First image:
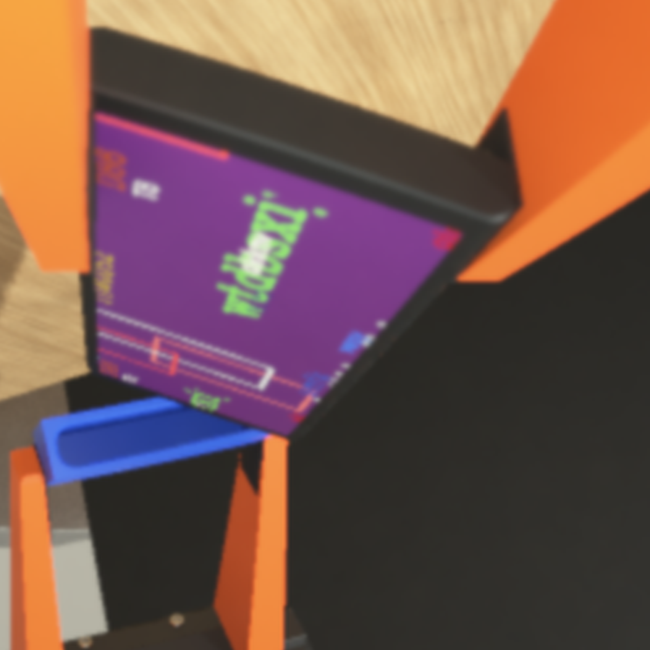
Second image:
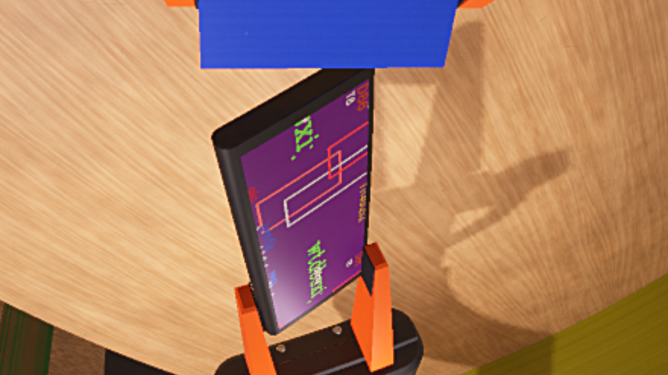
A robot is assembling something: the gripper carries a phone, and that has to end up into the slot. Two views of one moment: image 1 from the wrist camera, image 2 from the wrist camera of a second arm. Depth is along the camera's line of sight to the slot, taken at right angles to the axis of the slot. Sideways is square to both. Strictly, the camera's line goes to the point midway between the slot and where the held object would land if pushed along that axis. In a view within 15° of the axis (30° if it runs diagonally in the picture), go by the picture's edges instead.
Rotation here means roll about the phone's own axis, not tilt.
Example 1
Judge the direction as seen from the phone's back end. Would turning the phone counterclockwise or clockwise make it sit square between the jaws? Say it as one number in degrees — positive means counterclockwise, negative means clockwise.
18.6
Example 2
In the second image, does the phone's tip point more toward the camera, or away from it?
toward
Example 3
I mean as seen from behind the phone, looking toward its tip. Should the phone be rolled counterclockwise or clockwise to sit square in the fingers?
counterclockwise
